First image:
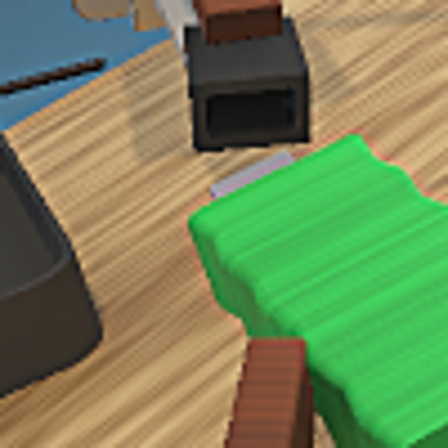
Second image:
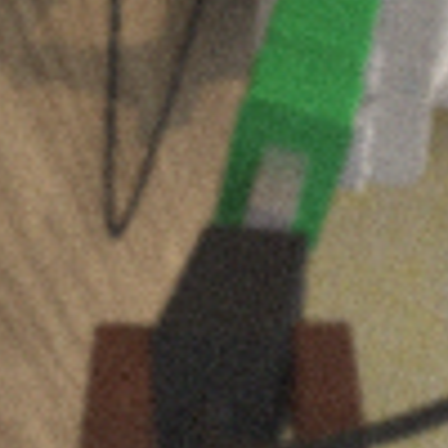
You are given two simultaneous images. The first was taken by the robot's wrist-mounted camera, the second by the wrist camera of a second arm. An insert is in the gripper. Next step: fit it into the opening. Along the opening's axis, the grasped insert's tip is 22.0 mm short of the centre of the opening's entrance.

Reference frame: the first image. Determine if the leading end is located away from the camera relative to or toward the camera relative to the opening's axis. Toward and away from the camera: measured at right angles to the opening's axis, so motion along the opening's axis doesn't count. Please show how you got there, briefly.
The first image: leading end at x=251, y=184, opening at x=251, y=114
The second image: leading end at x=262, y=240, opening at x=255, y=296
Let g be the gap along the axis, d the offset away from the first image's camera, and s the offset to the right in the first image
s ≈ -2.2 mm
In the first image it looks 11.5 mm out along the axis: 0.43 g + 0.9 d + 0.01 s = 11.5
In the second image it looks 8.8 mm out along the axis: 0.5 g - 0.14 d + 0.86 s = 8.8
Solving: g = 22.0 mm, d = 2.3 mm
So: away
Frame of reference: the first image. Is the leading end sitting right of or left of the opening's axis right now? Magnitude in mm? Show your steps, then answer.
Leading end at x=251, y=184, opening at x=251, y=114
Gap along the axis ≈ 22.0 mm
Pushed straight in, it lands at x=241, y=127
Its miss has a component of 12.2 px left
Scale that way ≈ 5.49 px/mm
Offset = 12.2 / 5.49 = 2.2 mm
So: left, 2.2 mm
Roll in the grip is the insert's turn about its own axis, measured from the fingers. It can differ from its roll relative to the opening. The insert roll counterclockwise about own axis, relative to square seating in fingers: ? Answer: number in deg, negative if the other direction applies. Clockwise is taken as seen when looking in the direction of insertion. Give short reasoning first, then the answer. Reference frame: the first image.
Across its leading end, its midline runs from x=215, y=203 to x=287, y=166
Square in the fingers, that would run from x=213, y=196 to x=288, y=173
So it's rolled about 11° counterclockwise
So: +11
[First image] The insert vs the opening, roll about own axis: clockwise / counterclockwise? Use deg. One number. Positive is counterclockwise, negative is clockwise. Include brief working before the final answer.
Across its leading end, its midline runs from x=215, y=203 to x=287, y=166
Matched to the opening, that would run from x=213, y=195 to x=289, y=174
So it's rolled about 13° counterclockwise
So: +13
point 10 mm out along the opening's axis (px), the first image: x=256, y=138
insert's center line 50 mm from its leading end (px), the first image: x=405, y=335
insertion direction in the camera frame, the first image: [-0.20, -0.61, 0.77]
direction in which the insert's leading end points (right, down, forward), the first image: [-0.51, -0.52, 0.69]
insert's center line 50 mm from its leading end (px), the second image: x=311, y=59
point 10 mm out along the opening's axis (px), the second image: x=266, y=264
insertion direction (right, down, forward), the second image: [-0.19, 0.48, -0.86]
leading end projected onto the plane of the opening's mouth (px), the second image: x=237, y=306
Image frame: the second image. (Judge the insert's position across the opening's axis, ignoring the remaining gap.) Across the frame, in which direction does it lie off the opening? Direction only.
left
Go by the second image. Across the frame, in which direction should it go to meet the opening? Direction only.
right
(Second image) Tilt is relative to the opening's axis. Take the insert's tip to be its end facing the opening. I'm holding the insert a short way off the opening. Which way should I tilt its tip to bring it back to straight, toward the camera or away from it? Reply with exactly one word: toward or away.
toward
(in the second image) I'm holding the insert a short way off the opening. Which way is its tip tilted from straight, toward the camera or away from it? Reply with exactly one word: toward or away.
away
